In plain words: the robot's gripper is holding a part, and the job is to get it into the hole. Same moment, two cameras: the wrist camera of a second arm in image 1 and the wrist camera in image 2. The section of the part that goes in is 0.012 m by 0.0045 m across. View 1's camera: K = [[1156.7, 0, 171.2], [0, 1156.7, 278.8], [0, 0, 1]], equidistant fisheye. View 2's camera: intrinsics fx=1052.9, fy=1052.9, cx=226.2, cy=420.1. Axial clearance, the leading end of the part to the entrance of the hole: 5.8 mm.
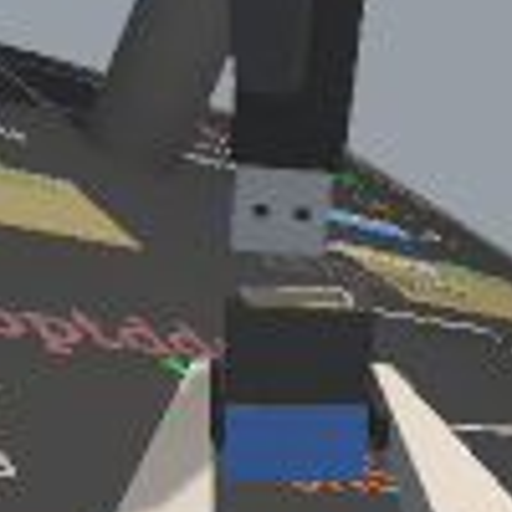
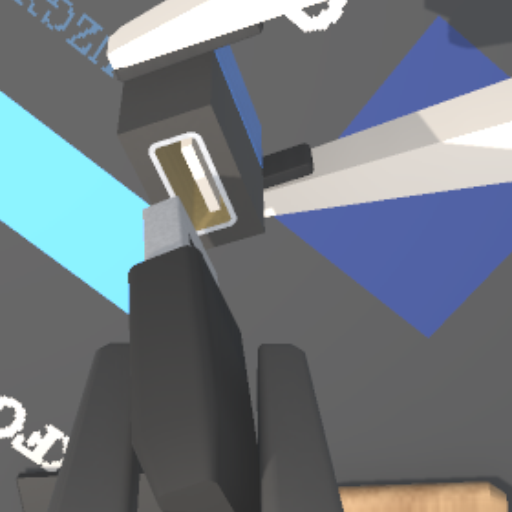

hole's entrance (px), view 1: (297, 297)
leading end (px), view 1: (275, 248)
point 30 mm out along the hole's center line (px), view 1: (306, 66)
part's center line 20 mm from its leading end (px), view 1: (291, 99)
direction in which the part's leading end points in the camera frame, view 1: [-0.08, 0.92, 0.39]
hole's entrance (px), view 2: (193, 185)
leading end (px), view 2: (180, 242)
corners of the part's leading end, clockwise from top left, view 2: (141, 208), (178, 193), (217, 274), (183, 287)
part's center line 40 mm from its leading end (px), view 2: (202, 488)
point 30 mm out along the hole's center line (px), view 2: (187, 366)
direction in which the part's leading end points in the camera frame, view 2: [-0.08, -0.67, 0.74]
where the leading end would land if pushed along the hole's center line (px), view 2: (182, 211)
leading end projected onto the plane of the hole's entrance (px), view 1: (273, 290)

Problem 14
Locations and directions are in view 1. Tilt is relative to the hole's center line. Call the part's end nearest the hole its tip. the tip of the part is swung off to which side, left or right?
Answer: left

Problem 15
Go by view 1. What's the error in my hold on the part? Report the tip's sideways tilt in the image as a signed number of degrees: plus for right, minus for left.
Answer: -4°

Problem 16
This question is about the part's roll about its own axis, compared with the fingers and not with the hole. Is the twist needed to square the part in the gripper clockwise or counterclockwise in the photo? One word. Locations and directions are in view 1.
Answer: clockwise

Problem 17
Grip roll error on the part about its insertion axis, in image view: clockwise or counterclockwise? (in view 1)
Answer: counterclockwise

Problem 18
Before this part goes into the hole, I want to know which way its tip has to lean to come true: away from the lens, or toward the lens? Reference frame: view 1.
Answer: Toward the lens

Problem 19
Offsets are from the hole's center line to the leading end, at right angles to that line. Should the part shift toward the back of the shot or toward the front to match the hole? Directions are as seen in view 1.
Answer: Toward the front

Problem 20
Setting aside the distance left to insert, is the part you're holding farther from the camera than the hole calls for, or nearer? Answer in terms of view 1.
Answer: Farther

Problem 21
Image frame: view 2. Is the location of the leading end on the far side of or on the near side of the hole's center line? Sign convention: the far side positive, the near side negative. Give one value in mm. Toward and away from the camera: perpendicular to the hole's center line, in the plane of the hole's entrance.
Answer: 3.8

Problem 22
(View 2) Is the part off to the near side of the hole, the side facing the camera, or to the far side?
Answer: far

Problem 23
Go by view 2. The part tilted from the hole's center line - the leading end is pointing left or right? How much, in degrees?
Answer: left, 4°

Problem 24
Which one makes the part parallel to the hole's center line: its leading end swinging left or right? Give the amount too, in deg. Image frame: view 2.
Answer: right, 4°
